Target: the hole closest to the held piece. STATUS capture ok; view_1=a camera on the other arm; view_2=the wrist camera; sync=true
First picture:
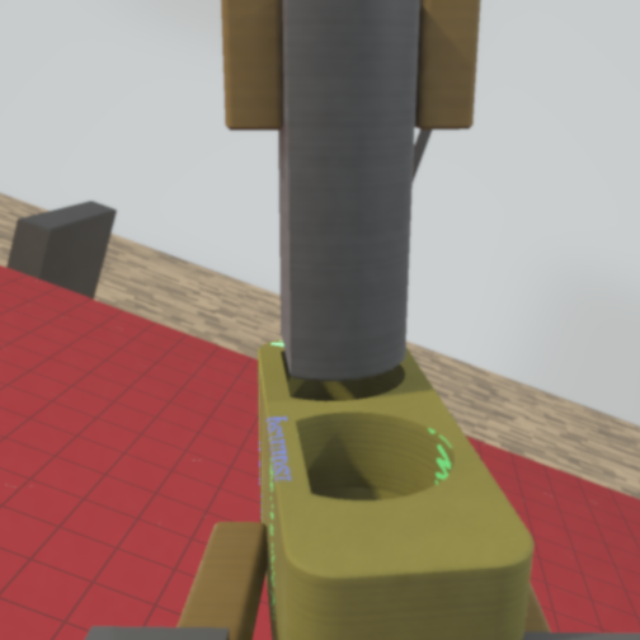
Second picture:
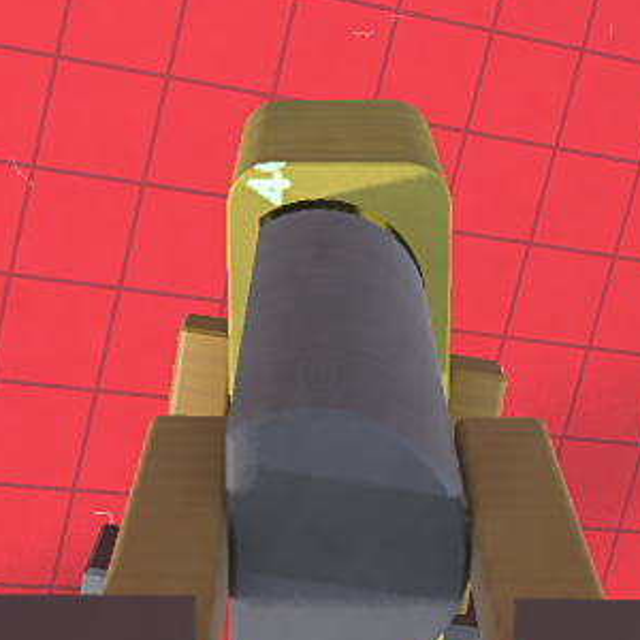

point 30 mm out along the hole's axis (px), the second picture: (320, 372)
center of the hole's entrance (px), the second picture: (320, 299)
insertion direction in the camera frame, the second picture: [0.02, -0.21, 0.98]
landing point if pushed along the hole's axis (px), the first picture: (328, 371)
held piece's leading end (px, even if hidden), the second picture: (320, 308)
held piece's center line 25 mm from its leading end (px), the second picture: (319, 370)
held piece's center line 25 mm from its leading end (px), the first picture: (329, 247)
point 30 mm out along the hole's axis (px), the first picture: (330, 243)
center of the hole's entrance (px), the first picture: (328, 371)
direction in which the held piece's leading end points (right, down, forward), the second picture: [0.02, -0.21, 0.98]
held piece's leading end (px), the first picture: (329, 354)
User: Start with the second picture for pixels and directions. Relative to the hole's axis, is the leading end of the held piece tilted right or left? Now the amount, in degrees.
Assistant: 0 degrees
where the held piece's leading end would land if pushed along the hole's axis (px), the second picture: (320, 299)
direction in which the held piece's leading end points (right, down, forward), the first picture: [-0.01, 0.94, 0.33]
